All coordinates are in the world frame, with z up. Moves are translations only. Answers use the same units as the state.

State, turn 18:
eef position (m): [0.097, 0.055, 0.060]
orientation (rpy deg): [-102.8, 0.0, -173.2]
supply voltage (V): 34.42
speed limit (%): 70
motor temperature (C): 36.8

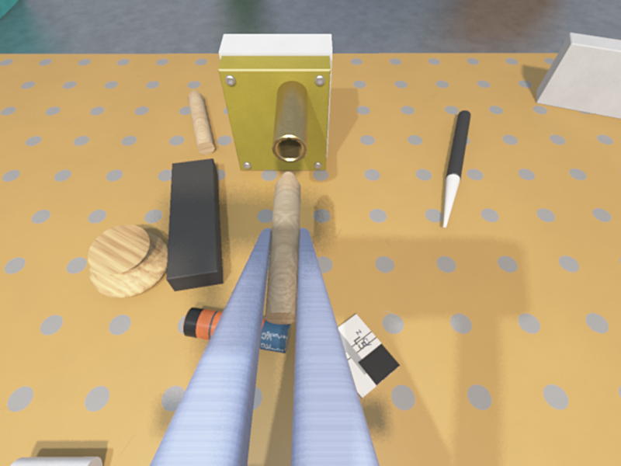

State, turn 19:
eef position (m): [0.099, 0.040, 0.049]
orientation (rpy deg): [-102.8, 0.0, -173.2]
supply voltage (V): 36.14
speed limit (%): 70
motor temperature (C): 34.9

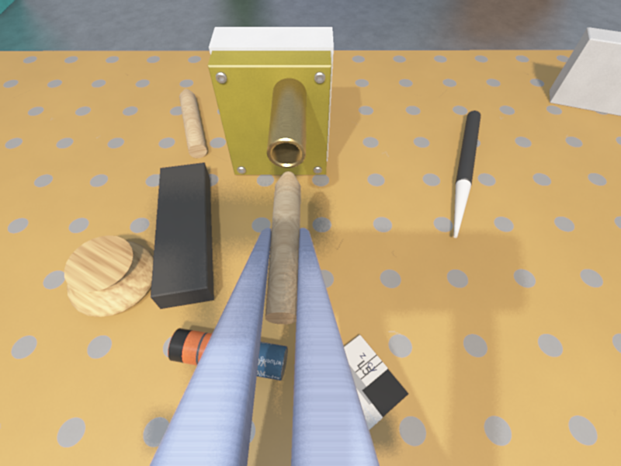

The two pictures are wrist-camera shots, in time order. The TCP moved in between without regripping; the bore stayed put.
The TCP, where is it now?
[0.099, 0.040, 0.049]
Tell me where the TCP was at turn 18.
[0.097, 0.055, 0.060]
